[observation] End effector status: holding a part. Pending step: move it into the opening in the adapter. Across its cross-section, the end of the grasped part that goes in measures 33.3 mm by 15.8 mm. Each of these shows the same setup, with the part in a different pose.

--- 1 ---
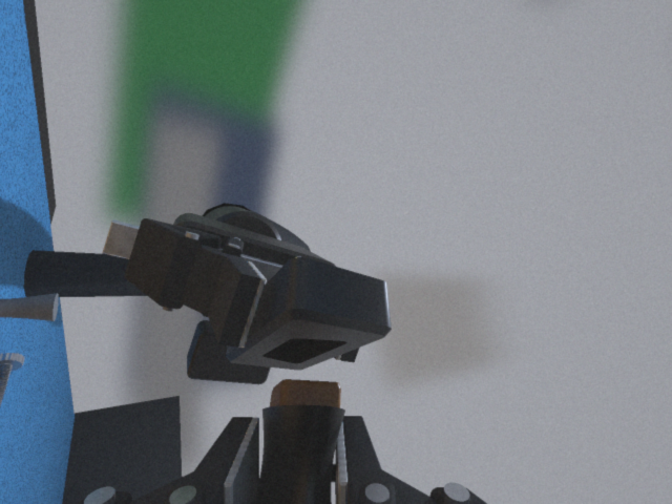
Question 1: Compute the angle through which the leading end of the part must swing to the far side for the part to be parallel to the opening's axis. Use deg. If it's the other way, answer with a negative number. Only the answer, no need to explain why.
2
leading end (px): (302, 386)
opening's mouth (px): (298, 351)
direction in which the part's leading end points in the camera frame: [0.05, -0.86, 0.50]
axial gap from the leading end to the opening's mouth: 1.01 cm

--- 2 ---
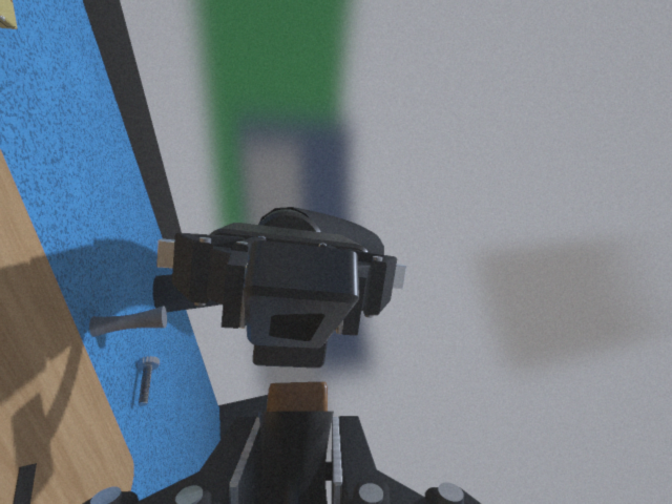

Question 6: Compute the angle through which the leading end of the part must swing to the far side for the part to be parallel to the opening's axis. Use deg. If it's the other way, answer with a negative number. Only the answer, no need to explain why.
3
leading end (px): (297, 386)
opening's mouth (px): (293, 328)
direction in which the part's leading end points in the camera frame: [-0.01, -0.89, 0.46]
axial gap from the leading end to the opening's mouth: 1.91 cm

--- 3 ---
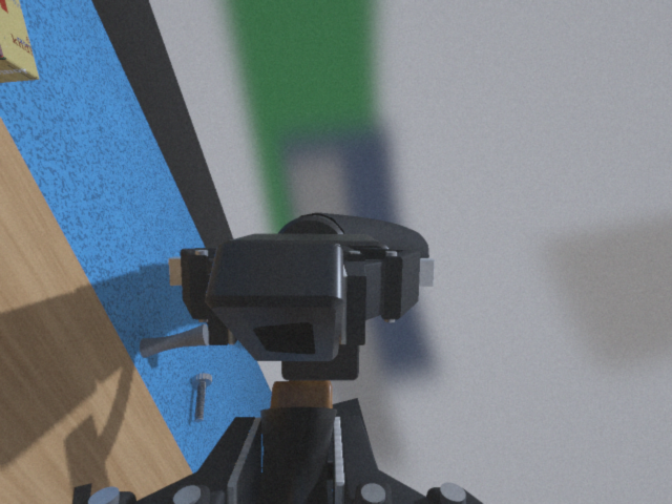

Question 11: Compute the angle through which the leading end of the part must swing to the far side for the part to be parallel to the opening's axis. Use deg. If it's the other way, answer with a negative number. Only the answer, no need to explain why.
3
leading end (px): (298, 386)
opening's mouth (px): (287, 340)
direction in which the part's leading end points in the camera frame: [0.00, -0.88, 0.48]
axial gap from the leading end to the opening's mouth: 1.14 cm

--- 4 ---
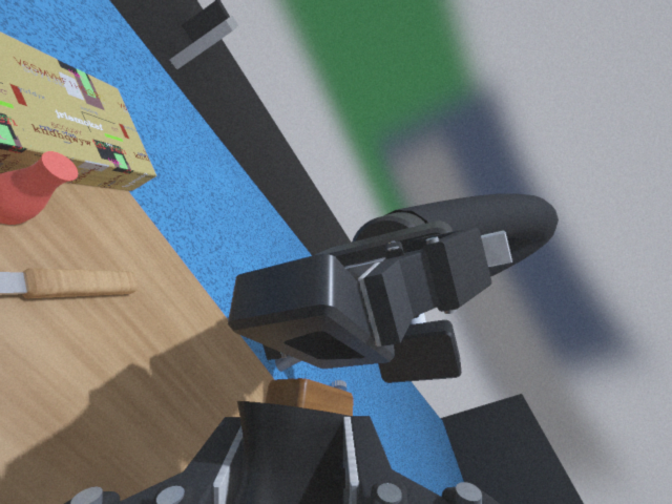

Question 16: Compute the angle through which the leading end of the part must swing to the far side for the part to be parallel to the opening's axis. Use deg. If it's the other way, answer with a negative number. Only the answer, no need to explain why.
3
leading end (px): (311, 386)
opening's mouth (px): (324, 349)
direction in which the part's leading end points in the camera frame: [0.08, -0.87, 0.49]
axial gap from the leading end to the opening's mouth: 1.08 cm

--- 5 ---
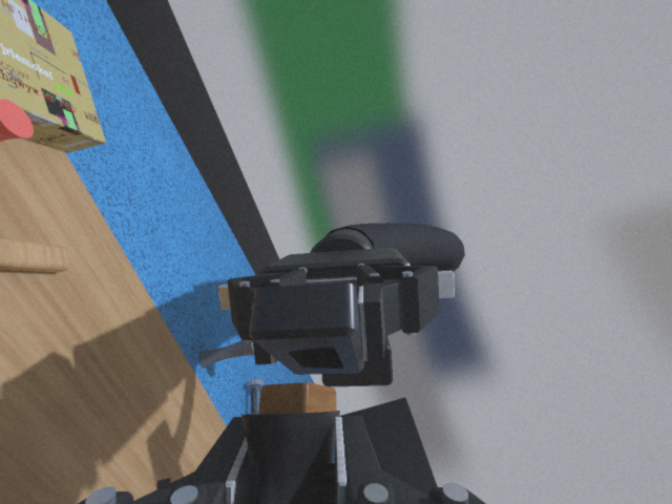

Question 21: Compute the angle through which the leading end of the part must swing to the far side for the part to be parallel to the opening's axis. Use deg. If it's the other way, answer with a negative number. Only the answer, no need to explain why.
5
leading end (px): (300, 386)
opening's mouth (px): (317, 359)
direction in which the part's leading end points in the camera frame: [-0.02, -0.89, 0.45]
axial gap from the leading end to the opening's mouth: 1.11 cm

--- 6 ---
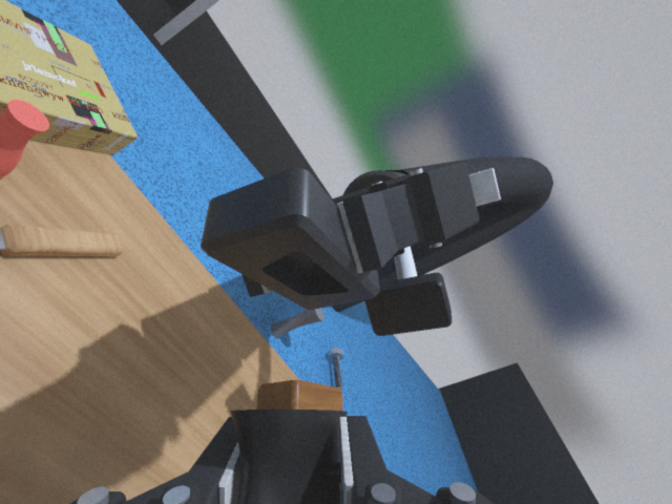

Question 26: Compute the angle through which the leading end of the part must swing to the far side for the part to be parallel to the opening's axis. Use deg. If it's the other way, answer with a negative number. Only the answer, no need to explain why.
0
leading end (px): (300, 386)
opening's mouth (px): (305, 279)
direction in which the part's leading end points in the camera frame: [-0.03, -0.88, 0.48]
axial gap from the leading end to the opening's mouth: 2.96 cm
